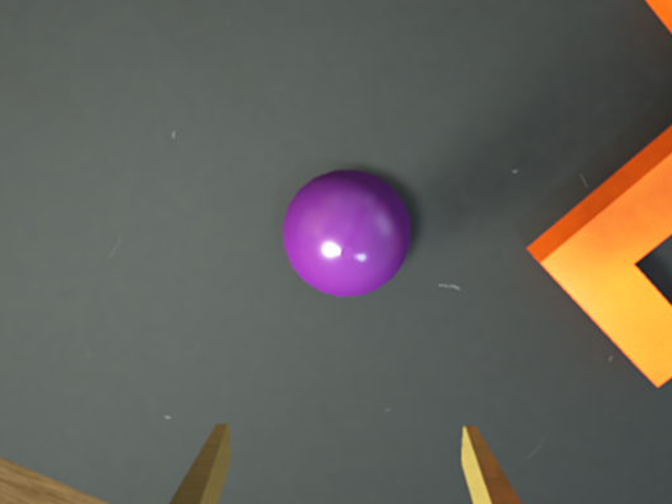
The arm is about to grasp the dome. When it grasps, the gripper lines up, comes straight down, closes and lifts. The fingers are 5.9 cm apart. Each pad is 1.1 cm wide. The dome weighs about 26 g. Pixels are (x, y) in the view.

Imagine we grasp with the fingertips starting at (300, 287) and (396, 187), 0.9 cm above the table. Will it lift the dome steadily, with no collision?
Yes
